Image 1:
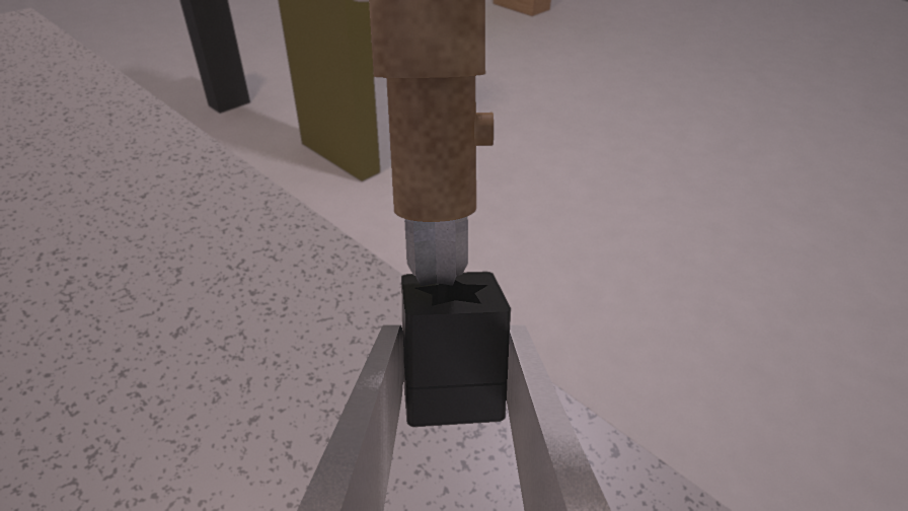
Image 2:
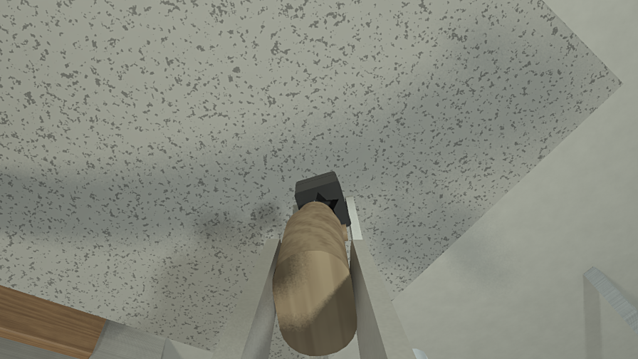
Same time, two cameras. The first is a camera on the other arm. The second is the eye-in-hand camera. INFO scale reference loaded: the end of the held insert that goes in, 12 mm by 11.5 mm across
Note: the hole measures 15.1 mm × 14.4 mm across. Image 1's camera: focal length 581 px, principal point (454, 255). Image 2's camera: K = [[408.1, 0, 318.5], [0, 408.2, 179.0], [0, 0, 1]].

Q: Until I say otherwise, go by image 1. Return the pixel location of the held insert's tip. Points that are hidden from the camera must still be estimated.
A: (437, 277)
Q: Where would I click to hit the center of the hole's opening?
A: (452, 291)
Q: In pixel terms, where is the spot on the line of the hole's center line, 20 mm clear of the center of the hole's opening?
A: (454, 191)
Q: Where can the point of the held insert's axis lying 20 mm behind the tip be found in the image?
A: (434, 175)
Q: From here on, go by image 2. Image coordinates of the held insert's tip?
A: (316, 213)
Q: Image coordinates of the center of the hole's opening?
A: (323, 209)
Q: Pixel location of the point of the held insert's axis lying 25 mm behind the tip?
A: (316, 233)
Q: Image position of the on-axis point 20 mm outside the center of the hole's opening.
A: (325, 224)
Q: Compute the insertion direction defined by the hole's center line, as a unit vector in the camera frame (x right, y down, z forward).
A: [-0.03, -0.20, 0.98]
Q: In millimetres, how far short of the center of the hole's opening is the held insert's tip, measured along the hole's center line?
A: 3 mm
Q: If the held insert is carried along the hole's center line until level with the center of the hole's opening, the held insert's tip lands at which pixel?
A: (316, 211)
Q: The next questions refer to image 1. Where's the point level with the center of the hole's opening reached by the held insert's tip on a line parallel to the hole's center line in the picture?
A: (437, 291)
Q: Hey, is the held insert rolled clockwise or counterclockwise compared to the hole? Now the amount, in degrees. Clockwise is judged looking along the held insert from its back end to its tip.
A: 7.8° clockwise
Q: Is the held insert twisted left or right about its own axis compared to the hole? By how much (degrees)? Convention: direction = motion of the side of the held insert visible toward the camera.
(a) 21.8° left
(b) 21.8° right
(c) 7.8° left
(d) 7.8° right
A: c
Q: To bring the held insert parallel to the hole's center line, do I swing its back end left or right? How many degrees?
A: 1.9° right
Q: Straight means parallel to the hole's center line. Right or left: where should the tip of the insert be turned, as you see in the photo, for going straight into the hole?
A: left
